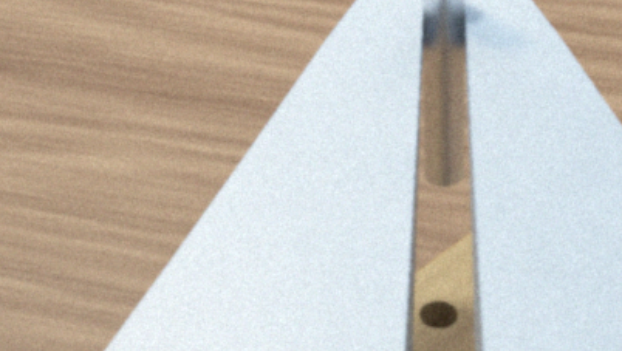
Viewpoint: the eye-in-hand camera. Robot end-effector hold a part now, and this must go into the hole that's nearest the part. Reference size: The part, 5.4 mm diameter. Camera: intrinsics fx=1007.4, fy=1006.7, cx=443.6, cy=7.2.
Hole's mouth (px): (438, 314)
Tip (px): (444, 177)
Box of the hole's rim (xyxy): [419, 300, 458, 328]
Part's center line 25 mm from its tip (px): (444, 12)
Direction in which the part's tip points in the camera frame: [0.00, 0.89, 0.45]
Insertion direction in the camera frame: [-0.04, 0.89, 0.45]
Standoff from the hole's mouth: 23 mm
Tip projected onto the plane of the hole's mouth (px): (437, 306)
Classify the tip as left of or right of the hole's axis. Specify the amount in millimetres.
0 mm
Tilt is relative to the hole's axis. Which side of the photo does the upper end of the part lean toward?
The left.
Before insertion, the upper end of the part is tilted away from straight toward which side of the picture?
Left
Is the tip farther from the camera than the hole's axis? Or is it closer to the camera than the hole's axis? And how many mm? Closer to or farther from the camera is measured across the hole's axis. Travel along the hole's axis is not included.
Farther, 2 mm
